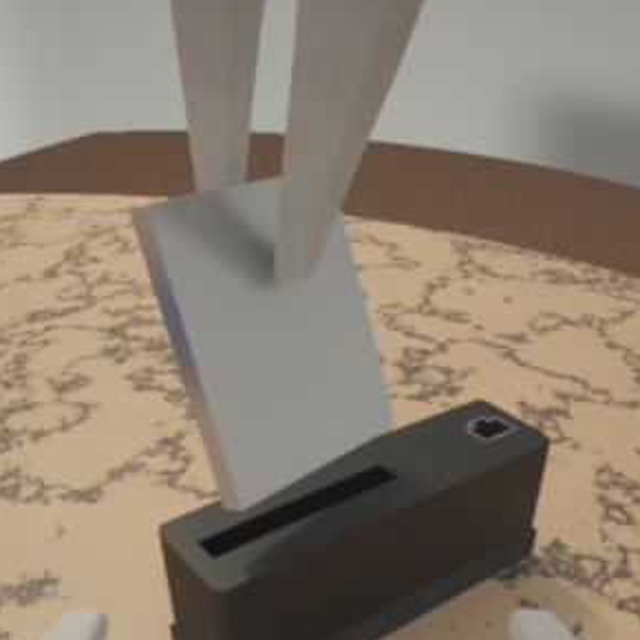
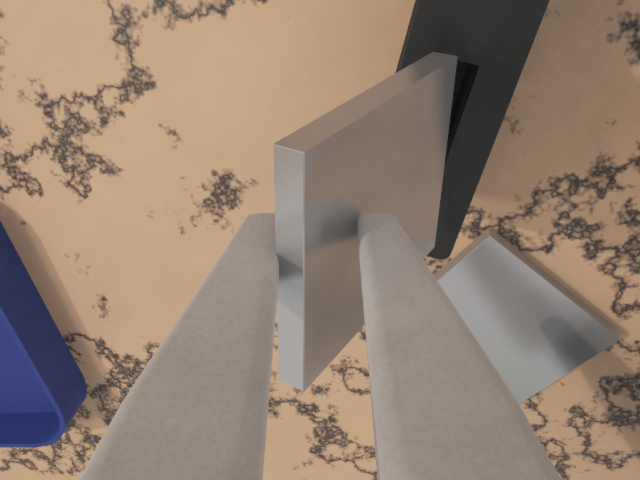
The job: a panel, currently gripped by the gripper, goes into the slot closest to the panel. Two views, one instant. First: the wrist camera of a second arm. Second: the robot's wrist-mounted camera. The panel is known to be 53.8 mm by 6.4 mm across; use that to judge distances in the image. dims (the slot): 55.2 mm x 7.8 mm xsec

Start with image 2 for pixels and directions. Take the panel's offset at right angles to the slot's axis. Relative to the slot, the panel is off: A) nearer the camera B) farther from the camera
A
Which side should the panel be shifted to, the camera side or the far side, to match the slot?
The far side, 4.9 mm.
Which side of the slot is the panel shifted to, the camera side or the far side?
The camera side, 4.9 mm.
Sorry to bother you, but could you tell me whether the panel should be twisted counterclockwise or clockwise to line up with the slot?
Clockwise
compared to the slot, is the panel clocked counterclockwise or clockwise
counterclockwise
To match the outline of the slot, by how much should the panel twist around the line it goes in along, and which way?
Clockwise, 11°.
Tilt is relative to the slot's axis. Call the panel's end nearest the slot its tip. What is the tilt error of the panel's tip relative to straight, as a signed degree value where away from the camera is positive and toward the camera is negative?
+3°
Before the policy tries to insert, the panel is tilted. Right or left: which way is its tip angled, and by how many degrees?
Right, 22 degrees
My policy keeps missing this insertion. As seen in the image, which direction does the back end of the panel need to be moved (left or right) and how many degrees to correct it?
Right, 22 degrees
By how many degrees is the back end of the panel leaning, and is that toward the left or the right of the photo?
22°, toward the left.
